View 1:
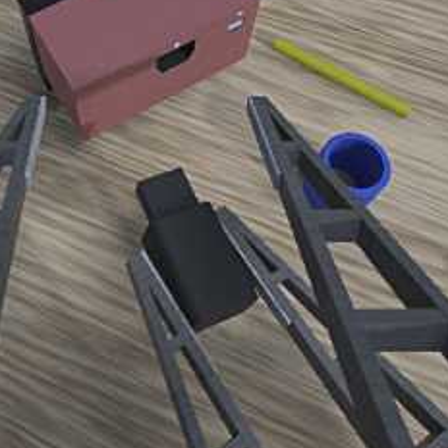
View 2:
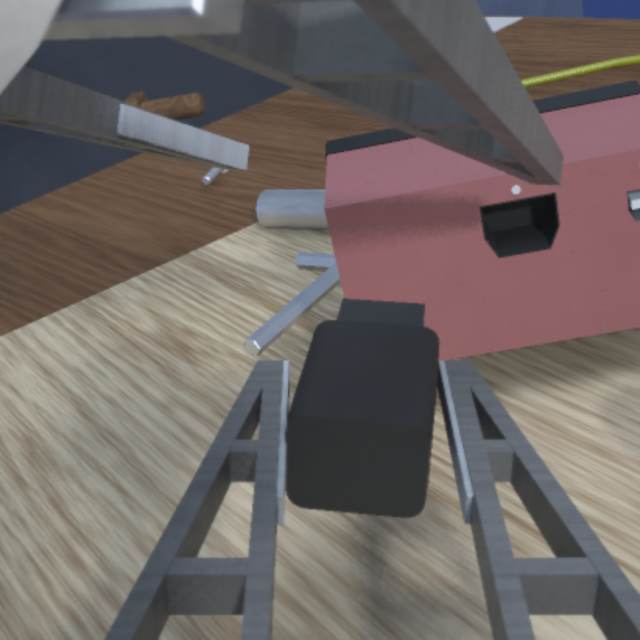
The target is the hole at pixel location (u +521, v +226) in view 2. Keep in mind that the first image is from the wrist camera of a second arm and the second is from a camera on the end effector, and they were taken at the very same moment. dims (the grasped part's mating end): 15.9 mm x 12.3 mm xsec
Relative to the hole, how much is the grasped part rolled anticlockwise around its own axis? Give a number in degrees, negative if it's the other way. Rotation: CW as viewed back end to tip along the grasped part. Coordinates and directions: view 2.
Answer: -12.2
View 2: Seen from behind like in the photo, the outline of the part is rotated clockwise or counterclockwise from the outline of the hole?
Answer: clockwise
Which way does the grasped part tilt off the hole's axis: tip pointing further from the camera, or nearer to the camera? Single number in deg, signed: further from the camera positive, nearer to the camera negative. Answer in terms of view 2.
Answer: 1.7
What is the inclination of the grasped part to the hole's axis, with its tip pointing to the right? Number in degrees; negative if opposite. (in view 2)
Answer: 6.6
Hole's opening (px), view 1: [175, 57]
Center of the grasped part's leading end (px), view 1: [156, 181]
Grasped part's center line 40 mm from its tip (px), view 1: [210, 295]
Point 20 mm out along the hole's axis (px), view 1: [204, 97]
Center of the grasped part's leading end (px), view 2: [383, 328]
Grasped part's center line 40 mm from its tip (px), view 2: [360, 443]
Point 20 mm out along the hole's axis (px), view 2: [534, 263]
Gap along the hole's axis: 39 mm
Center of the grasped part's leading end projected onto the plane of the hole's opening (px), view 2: [378, 247]
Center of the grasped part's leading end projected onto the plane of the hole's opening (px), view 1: [101, 93]
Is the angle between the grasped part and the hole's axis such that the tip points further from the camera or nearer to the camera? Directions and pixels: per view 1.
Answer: Further
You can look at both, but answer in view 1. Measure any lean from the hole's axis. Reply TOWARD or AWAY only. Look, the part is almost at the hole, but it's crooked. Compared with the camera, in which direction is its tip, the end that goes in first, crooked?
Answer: AWAY
